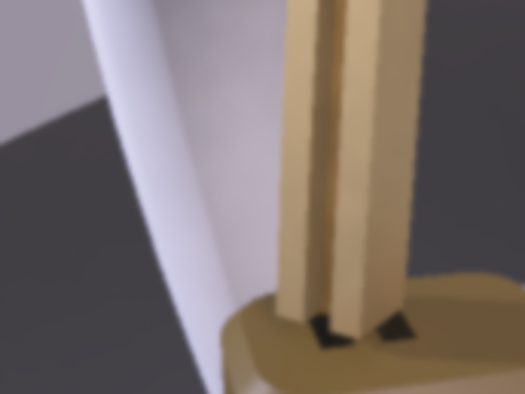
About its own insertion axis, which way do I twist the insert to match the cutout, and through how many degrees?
Counterclockwise, through 44 degrees.
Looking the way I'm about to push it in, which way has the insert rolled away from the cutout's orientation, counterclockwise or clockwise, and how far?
Clockwise, 44°.
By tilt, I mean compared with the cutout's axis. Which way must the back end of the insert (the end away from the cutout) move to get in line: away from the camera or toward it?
Toward it
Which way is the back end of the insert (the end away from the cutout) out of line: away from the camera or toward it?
Away from the camera
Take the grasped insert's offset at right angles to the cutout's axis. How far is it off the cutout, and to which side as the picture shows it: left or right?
1.6 mm to the left
